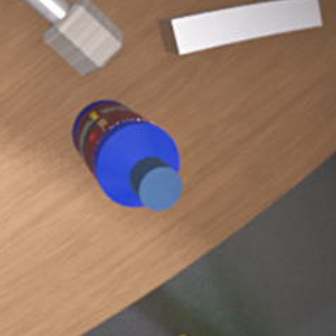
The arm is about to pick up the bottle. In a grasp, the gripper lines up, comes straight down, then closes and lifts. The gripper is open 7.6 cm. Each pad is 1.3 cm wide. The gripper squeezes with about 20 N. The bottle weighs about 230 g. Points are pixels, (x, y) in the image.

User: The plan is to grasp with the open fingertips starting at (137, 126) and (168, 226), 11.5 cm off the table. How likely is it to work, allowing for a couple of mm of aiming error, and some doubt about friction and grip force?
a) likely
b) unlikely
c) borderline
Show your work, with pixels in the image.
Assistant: Way in: clear.
The fingers overlap it by 2.3 cm from their tips.
Width at the pads: 2.8 cm
Once gripped, the pads press on it head-on.
Weight: about 230 g
Center of mass: (123, 150), 0.3 cm horizontally from the middle of where it's gripped
The pads can hold that.
Answer: a
